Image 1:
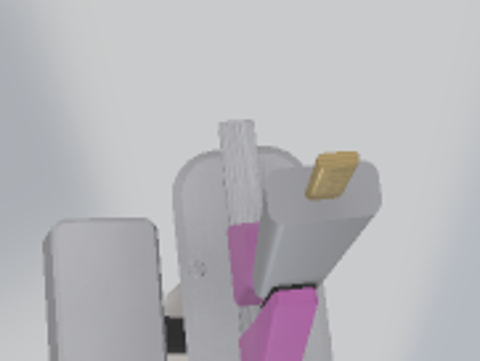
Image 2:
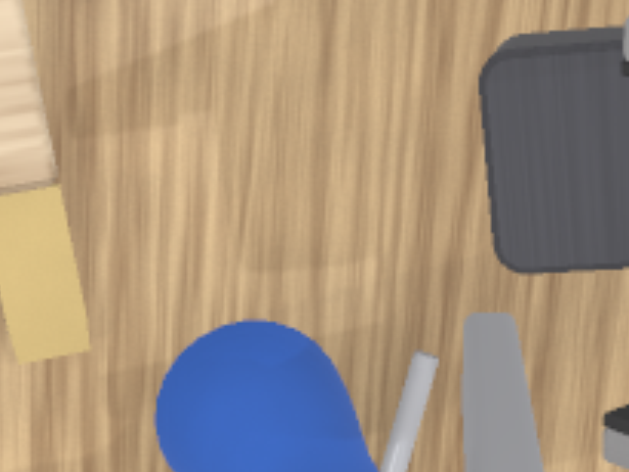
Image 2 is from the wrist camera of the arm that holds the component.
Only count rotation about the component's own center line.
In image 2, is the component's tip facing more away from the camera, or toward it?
away
